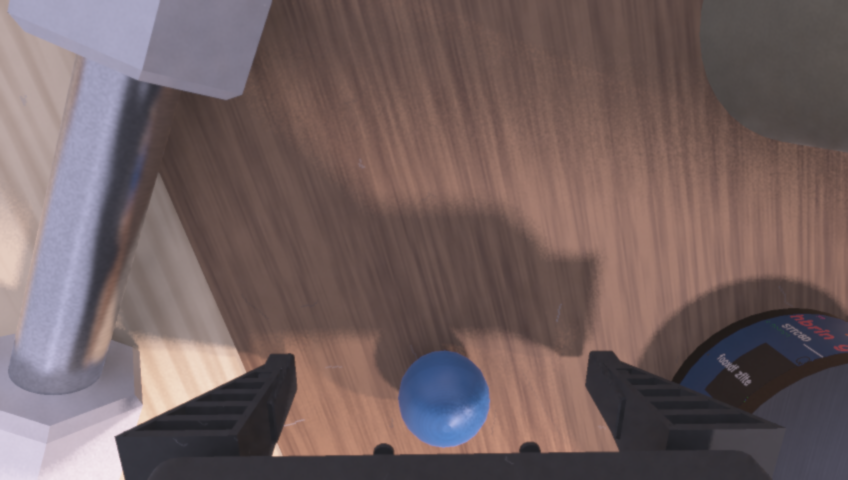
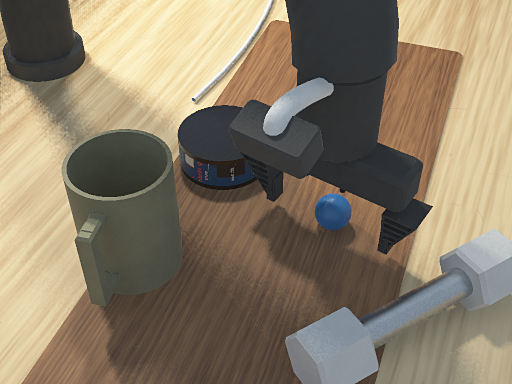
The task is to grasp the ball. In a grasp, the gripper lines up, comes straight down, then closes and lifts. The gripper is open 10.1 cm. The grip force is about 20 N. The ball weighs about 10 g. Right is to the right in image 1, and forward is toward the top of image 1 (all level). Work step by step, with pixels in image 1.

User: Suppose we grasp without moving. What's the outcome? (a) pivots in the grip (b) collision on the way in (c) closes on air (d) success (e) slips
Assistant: Open fingertips: [296, 371] and [586, 369]
Their height above the table: 1.3 cm
Way in: clear.
The fingers overlap it by 1.8 cm from their tips.
Width at the pads: 3.0 cm
Once gripped, the pads press on it about 10° from head-on.
Weight: about 10 g
Center of mass: [443, 397], 0.9 cm horizontally from the middle of where it's gripped
The pads can hold that.
Answer: d
